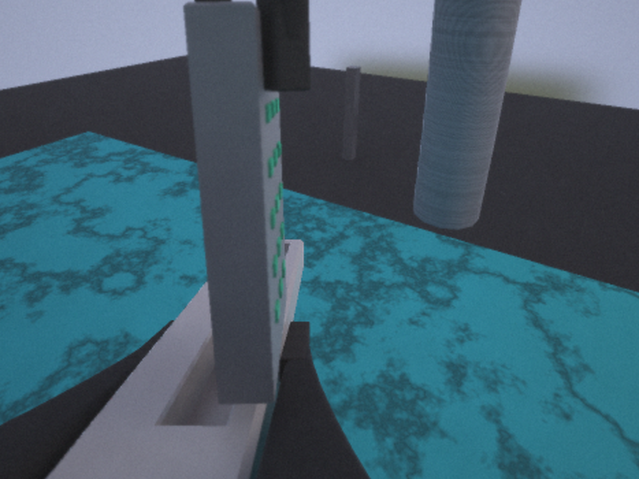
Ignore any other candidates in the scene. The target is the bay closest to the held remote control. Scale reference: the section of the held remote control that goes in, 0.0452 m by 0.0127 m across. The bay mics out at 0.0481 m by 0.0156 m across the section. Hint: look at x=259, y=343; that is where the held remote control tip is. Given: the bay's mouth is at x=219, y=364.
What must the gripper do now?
Tilt the held remote control's back end 2° right and 7° farther from the camera, pivoting on its tip. Roll it 2° clockwise, as seen from its back end. Shift the held remote control 11.2 mm left and 5.7 mm farther from the camera. Then guide it straight in.
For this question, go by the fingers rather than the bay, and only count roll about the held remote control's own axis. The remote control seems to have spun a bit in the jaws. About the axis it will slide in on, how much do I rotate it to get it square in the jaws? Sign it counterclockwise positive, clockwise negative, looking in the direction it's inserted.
32°
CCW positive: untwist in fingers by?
+32°
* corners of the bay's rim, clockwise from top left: x=215, y=325, x=260, y=325, x=225, y=423, x=159, y=422
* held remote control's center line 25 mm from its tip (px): x=254, y=261
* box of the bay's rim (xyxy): [159, 325, 260, 423]
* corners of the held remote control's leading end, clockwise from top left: x=250, y=301, x=284, y=300, x=271, y=403, x=222, y=404
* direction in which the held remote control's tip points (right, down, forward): [0.01, 0.97, 0.24]
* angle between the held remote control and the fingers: 0°
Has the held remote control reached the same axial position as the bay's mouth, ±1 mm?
no
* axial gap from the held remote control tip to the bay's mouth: 8.4 mm
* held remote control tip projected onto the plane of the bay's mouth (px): x=259, y=371
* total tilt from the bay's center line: 8°
